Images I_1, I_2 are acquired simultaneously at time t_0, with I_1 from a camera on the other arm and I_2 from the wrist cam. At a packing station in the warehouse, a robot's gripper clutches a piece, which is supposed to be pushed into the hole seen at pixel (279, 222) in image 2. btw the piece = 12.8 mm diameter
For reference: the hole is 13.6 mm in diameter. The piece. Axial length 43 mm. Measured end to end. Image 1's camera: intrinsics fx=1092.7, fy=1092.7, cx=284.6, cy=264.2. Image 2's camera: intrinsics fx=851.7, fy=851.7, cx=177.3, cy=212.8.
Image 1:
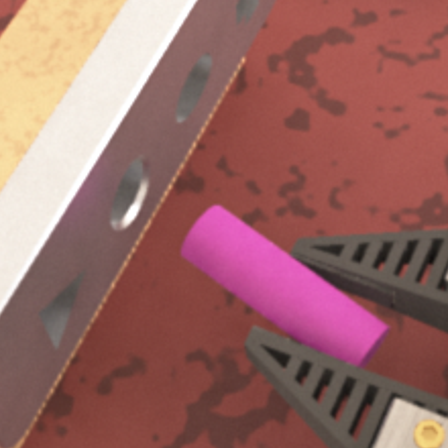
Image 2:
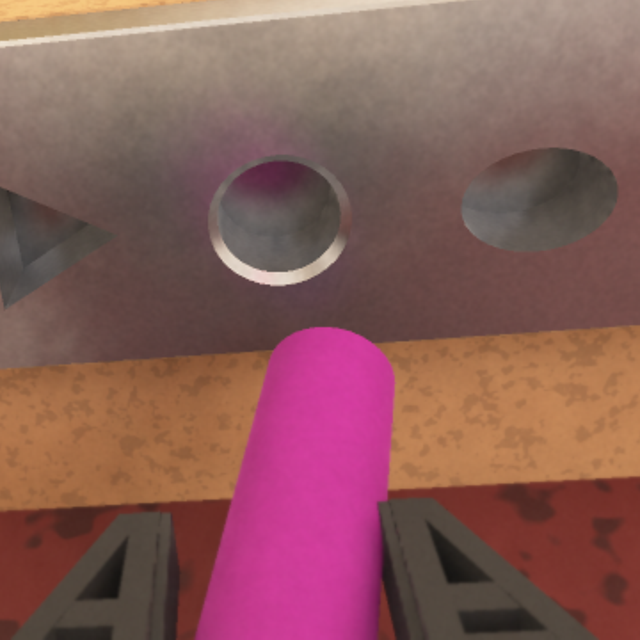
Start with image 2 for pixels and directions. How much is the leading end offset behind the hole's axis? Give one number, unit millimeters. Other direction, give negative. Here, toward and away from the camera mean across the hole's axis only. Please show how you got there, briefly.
Image 2: leading end at (330, 378), hole at (279, 222)
Image 1: leading end at (201, 231), hole at (131, 193)
Let g be the gap along the axis, d the offset away from image 2's camera, and s the offset to the right in image 2
s ≈ 2.2 mm
In image 2 it looks 16.5 mm out along the axis: 0.42 g + 0.91 d - 0.03 s = 16.5
In image 1 it looks 16.0 mm out along the axis: 0.94 g + 0.32 d + 0.11 s = 16.0
Solving: g = 12.5 mm, d = 12.4 mm
So: 12.4
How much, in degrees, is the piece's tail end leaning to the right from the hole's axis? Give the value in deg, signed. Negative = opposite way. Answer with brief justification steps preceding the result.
Leading end at (330, 378)
20 mm back along its center line: (303, 534)
If it were straight, that would be at (360, 523)
The difference has a component of 57.6 px to the left
At about 12.37 px/mm, that's 57.6 / 12.37 = 4.7 mm
Its tail end leans asin(4.7 / 20) = 14° that way, so its leading end points to the right
So: -14
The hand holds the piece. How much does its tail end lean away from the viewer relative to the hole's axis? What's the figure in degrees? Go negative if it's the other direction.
3
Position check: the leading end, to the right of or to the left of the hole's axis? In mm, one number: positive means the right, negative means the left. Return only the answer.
2.2
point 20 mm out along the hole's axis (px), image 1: (223, 229)
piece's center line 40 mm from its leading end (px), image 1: (358, 345)
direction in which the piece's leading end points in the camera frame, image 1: [-0.79, -0.57, 0.22]
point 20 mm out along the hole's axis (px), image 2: (294, 316)
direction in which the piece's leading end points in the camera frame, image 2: [0.26, -0.48, 0.84]
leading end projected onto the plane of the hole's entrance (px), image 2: (317, 314)
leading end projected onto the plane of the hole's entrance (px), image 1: (147, 209)
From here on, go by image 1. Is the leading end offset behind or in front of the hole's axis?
behind
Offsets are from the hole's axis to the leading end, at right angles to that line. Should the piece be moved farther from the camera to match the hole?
No
